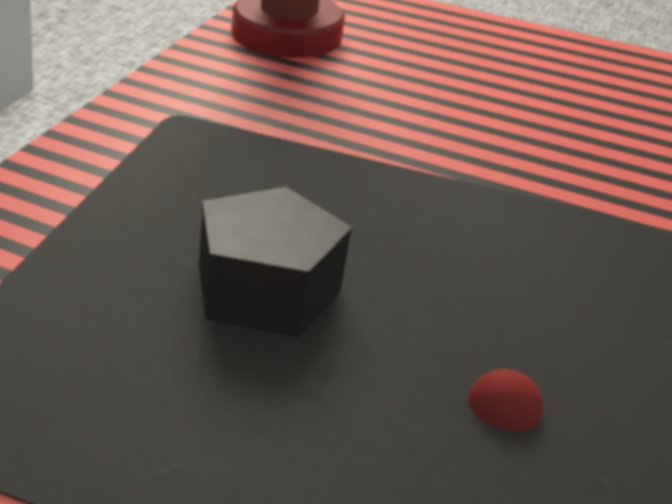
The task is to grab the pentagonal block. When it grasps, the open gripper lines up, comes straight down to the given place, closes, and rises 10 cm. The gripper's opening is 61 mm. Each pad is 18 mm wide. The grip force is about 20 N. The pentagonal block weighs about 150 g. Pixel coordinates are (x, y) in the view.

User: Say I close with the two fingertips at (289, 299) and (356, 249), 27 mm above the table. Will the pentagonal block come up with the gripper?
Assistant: Yes
